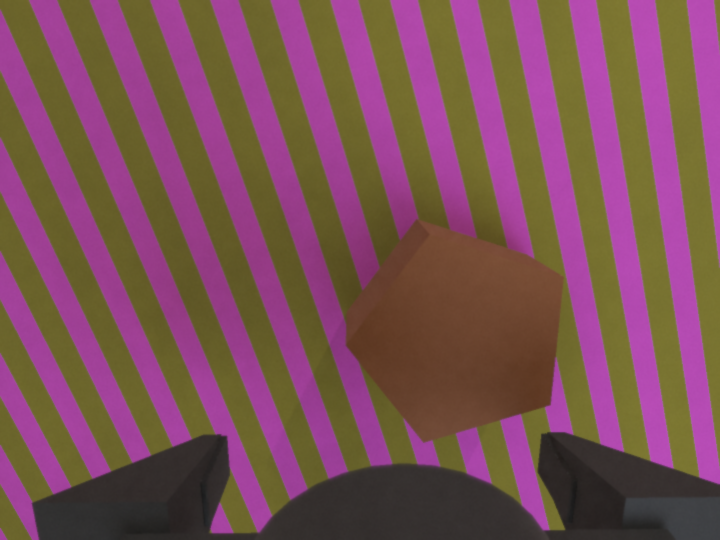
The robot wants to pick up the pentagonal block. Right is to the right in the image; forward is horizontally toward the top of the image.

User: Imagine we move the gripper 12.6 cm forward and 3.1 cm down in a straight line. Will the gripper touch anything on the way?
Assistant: Yes.
